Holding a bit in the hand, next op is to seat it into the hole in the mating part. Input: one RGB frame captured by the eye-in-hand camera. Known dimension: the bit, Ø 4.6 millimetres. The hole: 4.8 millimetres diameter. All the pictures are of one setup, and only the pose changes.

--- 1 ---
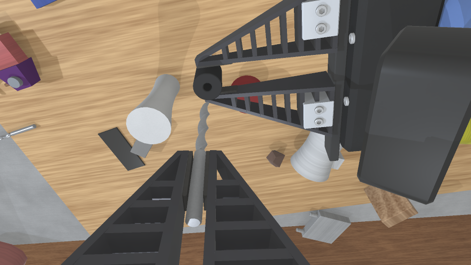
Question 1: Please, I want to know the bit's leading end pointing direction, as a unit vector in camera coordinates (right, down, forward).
[-0.04, -0.57, 0.82]

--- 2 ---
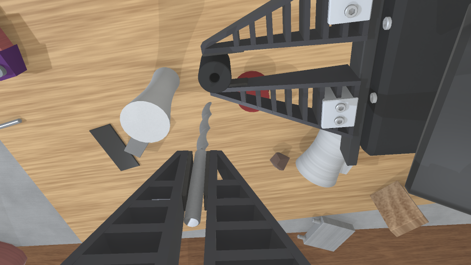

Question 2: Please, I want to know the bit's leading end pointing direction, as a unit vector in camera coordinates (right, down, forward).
[-0.02, -0.56, 0.83]

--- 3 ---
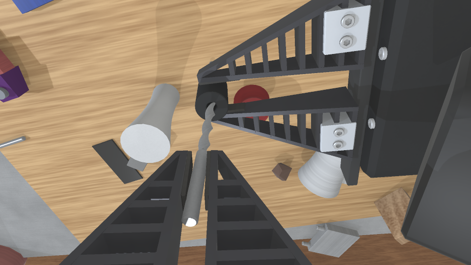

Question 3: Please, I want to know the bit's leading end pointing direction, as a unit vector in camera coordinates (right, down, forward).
[0.02, -0.56, 0.83]

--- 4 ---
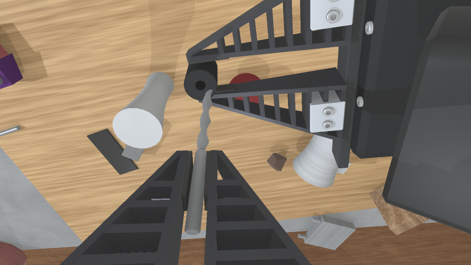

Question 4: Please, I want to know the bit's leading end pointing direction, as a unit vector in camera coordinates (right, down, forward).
[0.00, -0.70, 0.71]

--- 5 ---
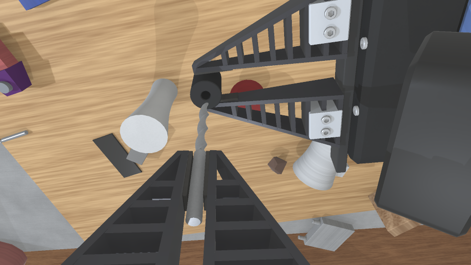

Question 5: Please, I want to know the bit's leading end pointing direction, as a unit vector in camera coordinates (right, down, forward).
[-0.05, -0.56, 0.83]

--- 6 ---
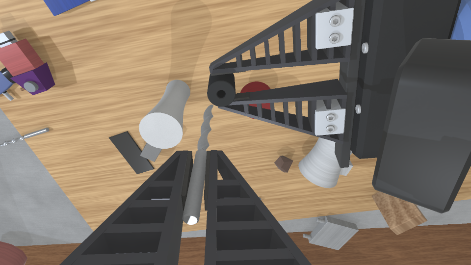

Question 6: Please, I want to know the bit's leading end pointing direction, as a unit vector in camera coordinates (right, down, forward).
[0.00, -0.53, 0.85]

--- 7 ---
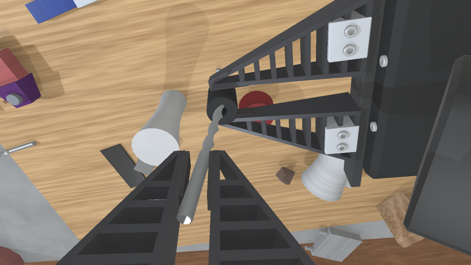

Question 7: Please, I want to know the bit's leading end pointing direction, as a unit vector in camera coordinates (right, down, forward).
[0.10, -0.53, 0.84]
